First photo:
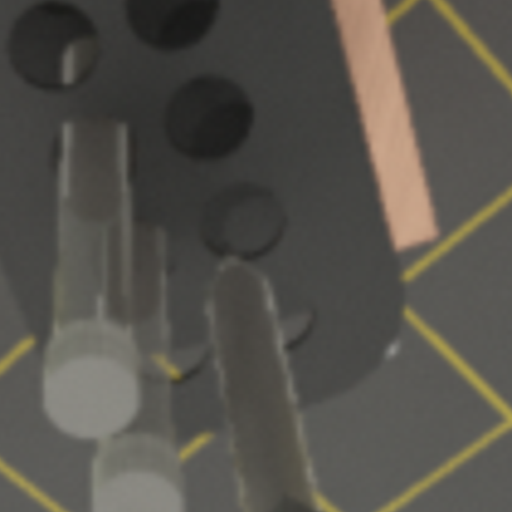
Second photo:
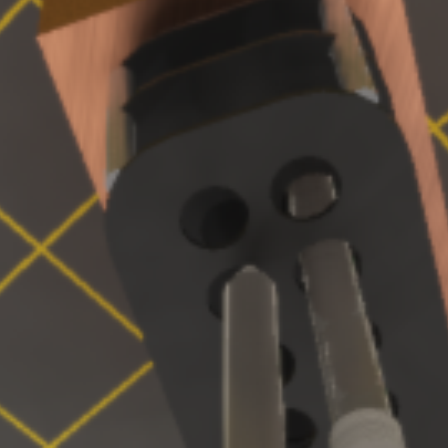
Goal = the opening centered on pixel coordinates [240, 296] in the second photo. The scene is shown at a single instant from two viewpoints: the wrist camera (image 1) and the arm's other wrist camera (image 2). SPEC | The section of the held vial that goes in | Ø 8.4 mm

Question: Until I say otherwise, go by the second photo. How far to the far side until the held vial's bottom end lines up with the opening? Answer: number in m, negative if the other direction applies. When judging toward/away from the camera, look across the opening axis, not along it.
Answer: 0.005

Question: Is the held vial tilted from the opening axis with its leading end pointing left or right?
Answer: right

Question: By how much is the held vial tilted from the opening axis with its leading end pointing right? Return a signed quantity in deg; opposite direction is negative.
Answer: 3

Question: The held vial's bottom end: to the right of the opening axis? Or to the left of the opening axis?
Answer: right

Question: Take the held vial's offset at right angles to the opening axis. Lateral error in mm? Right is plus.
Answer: 2 mm

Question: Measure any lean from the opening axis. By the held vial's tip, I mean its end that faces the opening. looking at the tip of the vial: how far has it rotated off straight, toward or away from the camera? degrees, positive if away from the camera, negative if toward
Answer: +2°

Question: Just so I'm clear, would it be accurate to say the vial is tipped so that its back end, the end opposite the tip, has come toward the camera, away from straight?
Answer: Yes
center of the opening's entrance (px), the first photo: [242, 222]
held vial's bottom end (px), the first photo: [231, 262]
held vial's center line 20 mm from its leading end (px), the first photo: [248, 346]
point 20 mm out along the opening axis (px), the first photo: [251, 302]
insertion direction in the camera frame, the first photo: [0.02, -0.67, 0.75]
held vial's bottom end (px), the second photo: [249, 270]
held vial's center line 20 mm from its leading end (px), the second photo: [251, 333]
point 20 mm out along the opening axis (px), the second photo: [247, 361]
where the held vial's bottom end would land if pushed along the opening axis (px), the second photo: [249, 268]
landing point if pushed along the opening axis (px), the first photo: [230, 259]

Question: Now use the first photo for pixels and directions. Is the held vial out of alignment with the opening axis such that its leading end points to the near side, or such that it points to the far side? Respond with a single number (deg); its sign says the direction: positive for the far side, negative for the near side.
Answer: -1

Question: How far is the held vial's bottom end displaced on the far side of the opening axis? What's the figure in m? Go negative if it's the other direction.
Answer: 0.005

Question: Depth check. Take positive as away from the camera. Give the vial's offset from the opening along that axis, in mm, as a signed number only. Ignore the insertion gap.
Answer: +5
